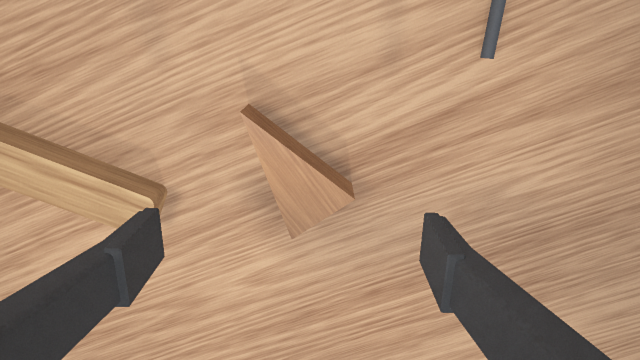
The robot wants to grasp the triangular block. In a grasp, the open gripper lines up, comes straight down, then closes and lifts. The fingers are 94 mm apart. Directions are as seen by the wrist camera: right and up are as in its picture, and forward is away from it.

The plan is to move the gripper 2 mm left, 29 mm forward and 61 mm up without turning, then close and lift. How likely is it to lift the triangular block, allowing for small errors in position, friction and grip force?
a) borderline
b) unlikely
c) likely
a
